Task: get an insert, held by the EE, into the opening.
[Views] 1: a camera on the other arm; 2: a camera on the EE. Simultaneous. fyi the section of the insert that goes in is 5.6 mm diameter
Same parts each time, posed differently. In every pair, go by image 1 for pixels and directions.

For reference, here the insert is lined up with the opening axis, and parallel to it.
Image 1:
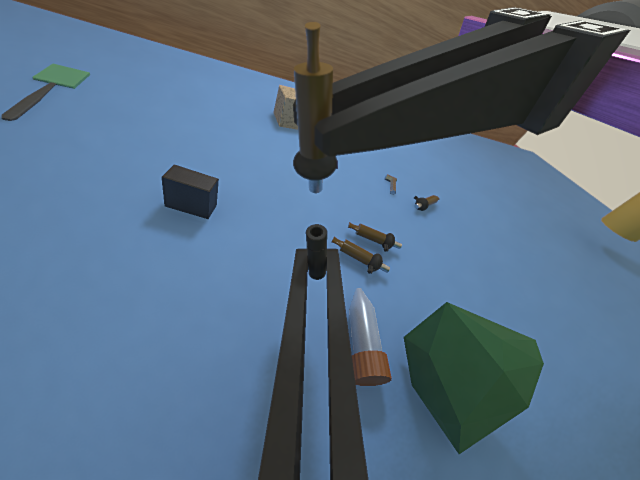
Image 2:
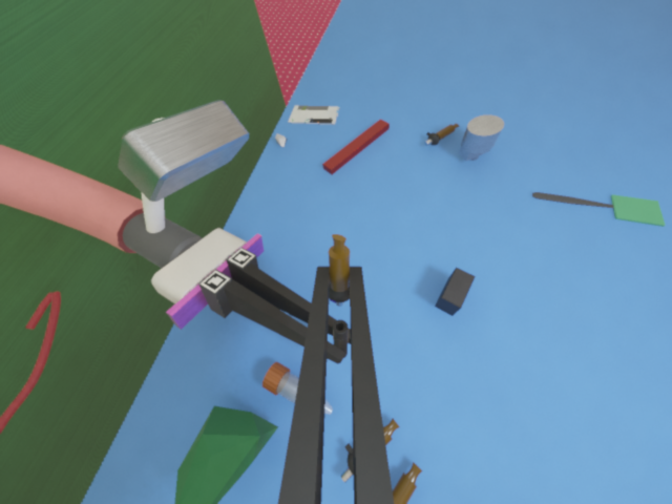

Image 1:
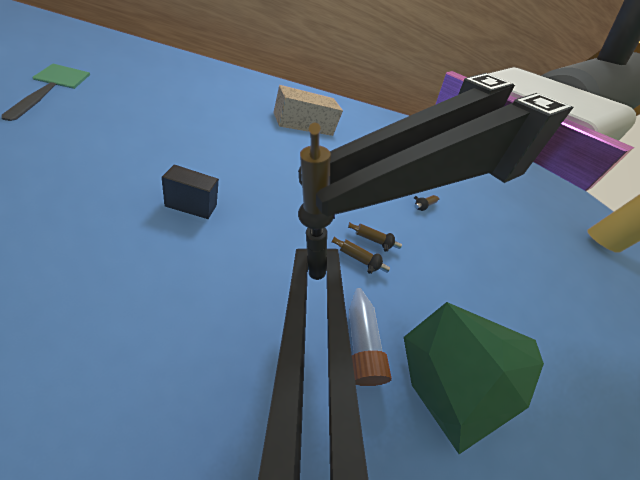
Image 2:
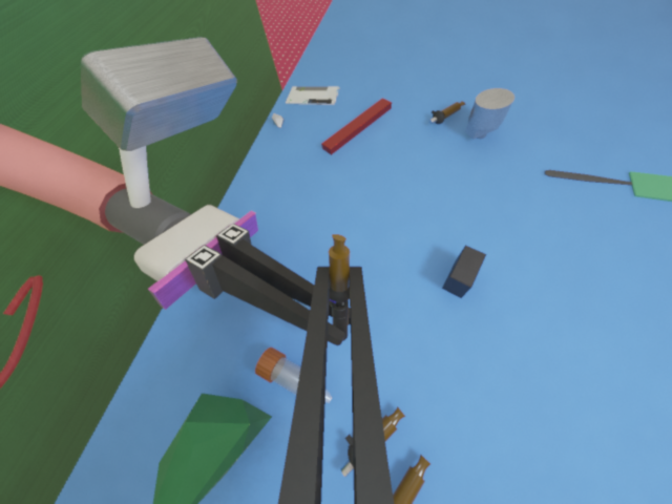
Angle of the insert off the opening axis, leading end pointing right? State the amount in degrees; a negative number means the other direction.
0
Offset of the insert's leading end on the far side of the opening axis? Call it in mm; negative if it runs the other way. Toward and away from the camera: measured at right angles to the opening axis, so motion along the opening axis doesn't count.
-0.1
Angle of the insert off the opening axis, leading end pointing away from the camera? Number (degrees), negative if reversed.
0
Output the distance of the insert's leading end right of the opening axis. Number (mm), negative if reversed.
0.0

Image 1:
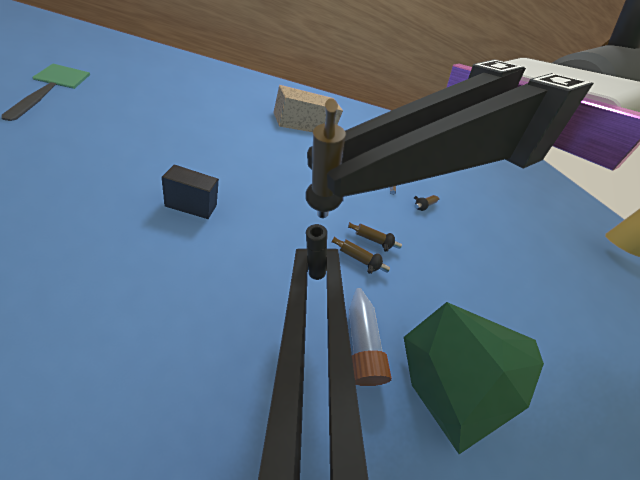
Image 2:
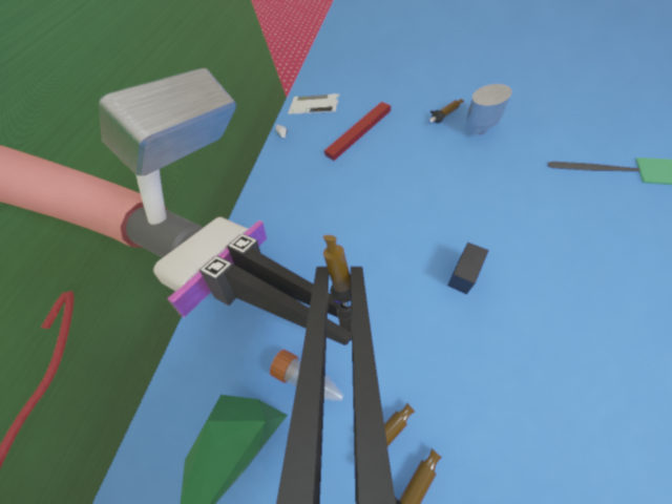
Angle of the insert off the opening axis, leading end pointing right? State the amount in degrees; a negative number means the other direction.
-2
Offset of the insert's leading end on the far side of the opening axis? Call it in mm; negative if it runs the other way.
4.2
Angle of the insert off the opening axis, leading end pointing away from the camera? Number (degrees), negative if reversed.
5
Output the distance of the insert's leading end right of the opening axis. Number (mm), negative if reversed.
3.0

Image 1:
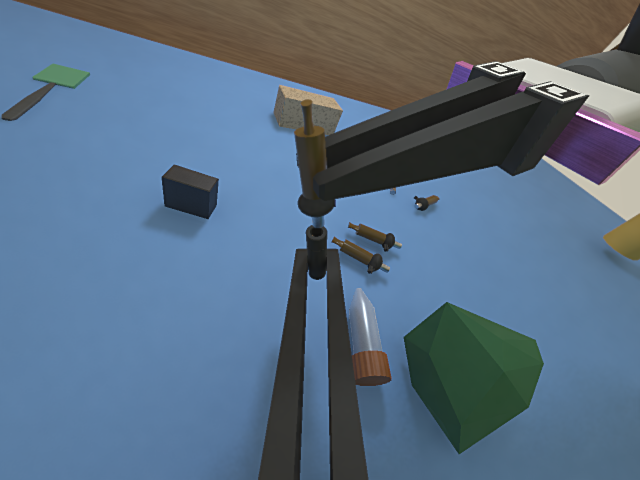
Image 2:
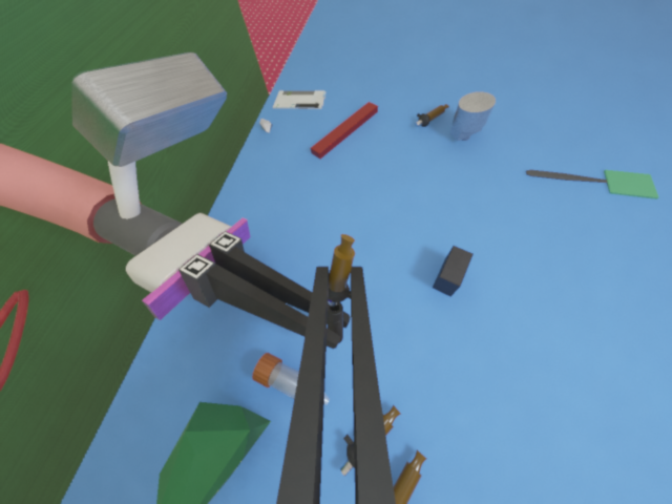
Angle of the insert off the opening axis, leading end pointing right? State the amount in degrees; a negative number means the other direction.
4
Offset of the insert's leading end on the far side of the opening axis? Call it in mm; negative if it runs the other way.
-0.6
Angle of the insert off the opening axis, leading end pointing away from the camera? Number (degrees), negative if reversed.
-8
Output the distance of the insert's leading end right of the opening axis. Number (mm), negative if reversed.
1.0

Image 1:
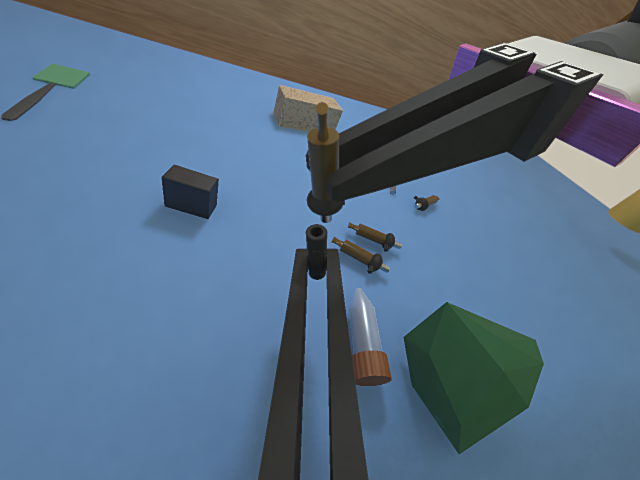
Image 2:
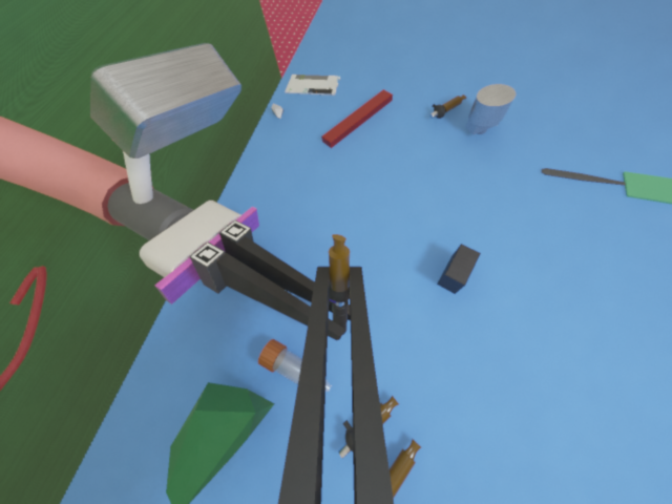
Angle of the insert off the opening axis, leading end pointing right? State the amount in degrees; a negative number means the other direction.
2
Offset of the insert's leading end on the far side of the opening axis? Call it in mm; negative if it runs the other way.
2.3
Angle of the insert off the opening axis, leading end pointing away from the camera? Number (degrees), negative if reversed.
2
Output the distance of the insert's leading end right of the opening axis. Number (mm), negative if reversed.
4.6

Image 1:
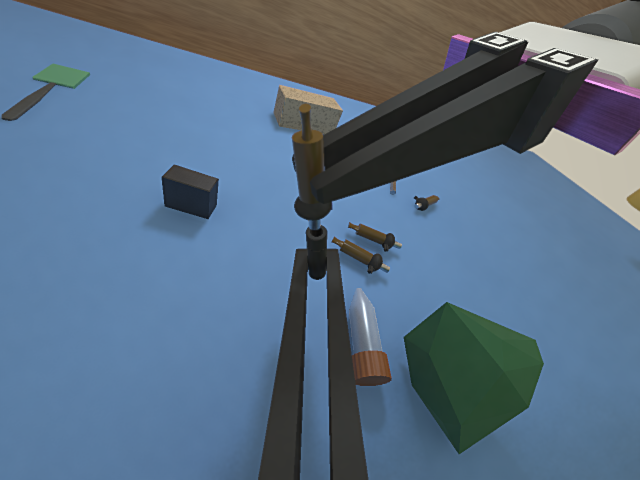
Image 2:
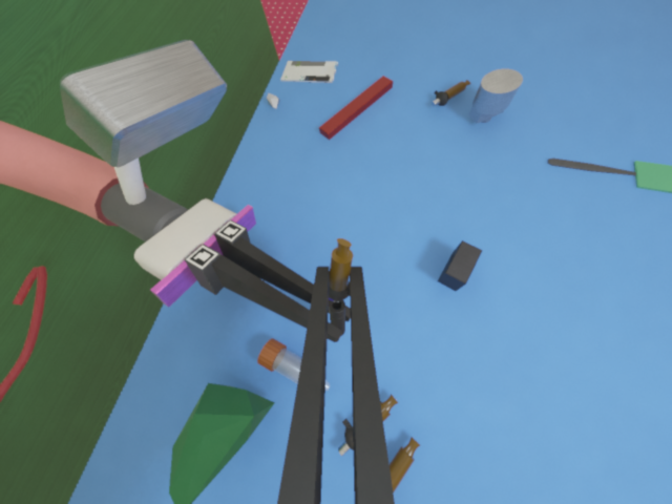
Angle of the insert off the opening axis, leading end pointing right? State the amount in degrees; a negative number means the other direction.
2
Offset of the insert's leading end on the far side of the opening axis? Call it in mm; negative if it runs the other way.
-1.2
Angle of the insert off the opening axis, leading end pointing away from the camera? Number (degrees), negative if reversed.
-5
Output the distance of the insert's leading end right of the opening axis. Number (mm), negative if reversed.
-0.8
